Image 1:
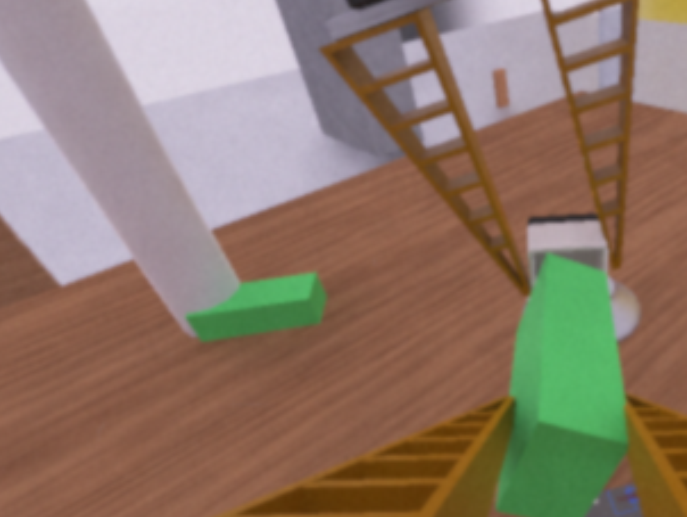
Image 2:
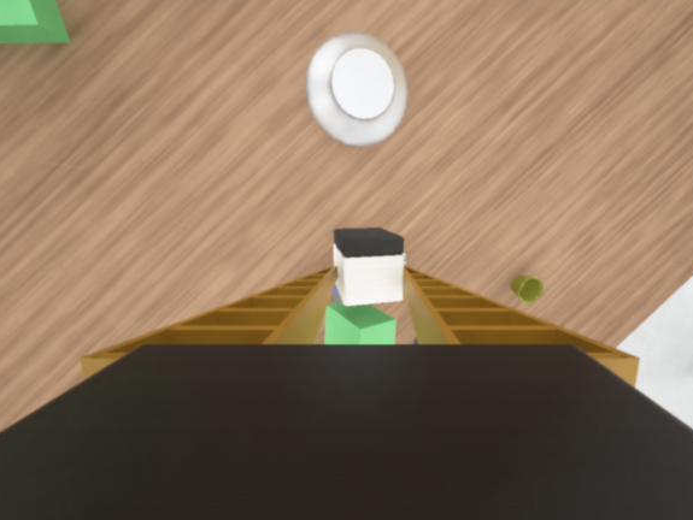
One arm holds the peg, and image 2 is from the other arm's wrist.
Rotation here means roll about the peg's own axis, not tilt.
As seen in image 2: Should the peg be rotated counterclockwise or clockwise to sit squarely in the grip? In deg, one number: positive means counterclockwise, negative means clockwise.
-22

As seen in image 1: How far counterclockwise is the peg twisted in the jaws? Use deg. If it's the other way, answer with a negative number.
-22

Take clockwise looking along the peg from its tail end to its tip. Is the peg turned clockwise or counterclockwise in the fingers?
Clockwise

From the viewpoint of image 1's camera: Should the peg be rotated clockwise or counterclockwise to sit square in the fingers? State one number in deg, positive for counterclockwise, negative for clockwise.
22
